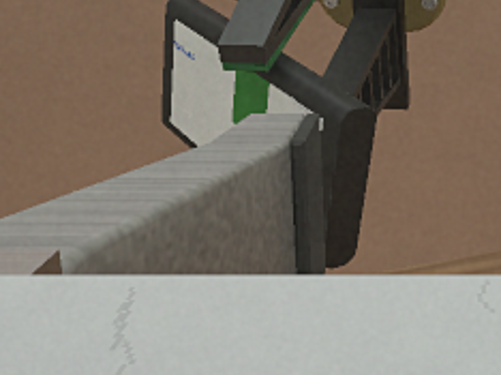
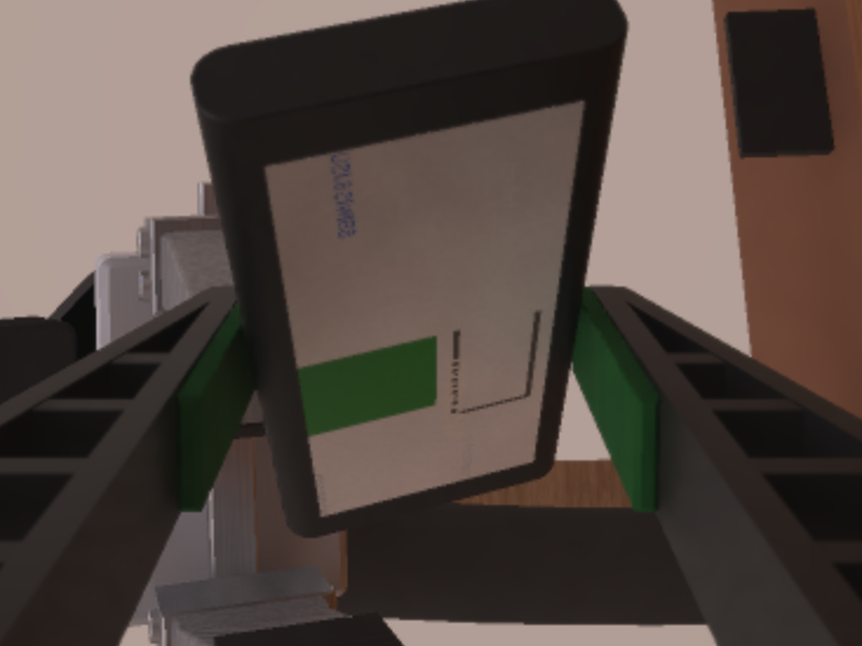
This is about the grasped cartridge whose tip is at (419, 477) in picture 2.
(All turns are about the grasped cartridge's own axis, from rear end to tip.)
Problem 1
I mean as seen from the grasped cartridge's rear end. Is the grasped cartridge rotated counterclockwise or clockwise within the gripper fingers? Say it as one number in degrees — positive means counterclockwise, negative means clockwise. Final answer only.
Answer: 15
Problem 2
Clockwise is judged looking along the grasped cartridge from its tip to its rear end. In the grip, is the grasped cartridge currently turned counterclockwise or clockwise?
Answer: Clockwise
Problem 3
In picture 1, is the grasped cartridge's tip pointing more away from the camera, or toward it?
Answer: Toward
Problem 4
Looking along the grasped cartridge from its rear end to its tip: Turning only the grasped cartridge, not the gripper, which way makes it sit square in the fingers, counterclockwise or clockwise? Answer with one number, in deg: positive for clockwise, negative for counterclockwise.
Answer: 15
